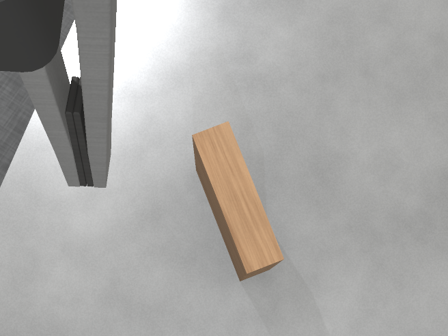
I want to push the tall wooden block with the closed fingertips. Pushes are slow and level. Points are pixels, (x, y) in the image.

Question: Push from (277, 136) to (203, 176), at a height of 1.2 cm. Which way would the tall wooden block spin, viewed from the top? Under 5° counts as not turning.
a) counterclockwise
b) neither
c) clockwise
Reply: a
